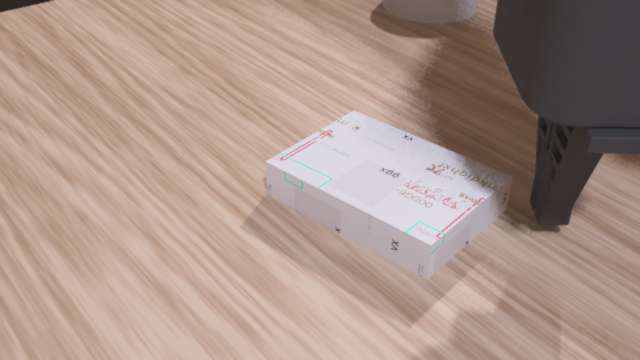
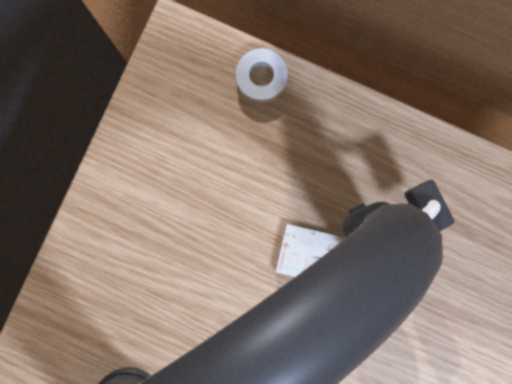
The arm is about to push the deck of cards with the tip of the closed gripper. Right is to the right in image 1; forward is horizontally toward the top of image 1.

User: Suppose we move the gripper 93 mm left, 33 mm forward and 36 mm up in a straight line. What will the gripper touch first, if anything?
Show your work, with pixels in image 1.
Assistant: Path of the gripper's tip: (548, 212) to (324, 95)
Height above the table: 7 mm to 43 mm
After 9 mm, a finger hits the deck of cards at (511, 181).
Answer: The deck of cards
